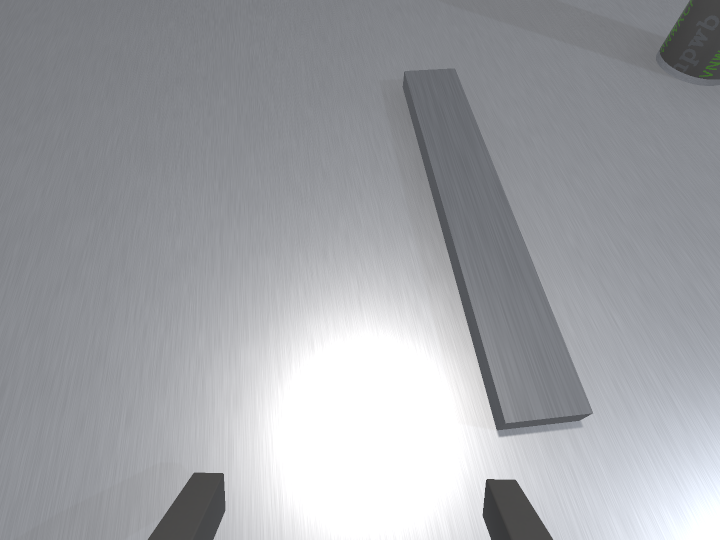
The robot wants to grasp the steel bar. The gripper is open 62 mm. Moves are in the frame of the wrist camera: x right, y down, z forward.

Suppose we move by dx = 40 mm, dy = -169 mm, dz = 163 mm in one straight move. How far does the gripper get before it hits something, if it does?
All the way

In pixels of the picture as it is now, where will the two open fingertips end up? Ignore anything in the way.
(372, 83) and (471, 86)

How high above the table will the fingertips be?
24 mm

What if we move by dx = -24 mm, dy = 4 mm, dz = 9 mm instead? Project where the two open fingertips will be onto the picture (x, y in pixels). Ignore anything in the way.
(145, 487) and (383, 492)

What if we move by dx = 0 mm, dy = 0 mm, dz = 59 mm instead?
(274, 410) and (438, 414)

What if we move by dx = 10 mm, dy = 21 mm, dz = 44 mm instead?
(296, 485) and (476, 489)

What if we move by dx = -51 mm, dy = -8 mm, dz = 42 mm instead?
(113, 404) and (297, 408)
